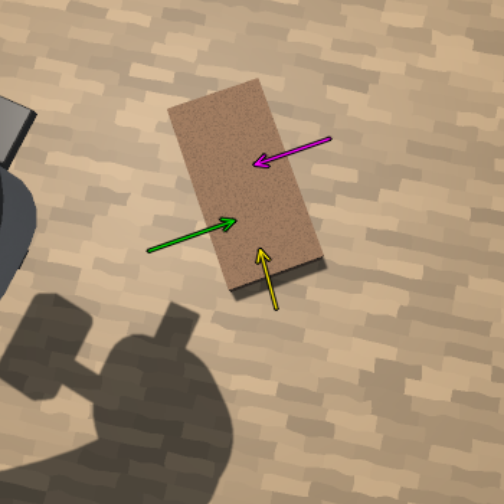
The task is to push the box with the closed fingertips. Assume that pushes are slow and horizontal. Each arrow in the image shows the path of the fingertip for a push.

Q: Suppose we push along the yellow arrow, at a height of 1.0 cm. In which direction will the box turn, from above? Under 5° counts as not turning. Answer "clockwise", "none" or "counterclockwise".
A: none
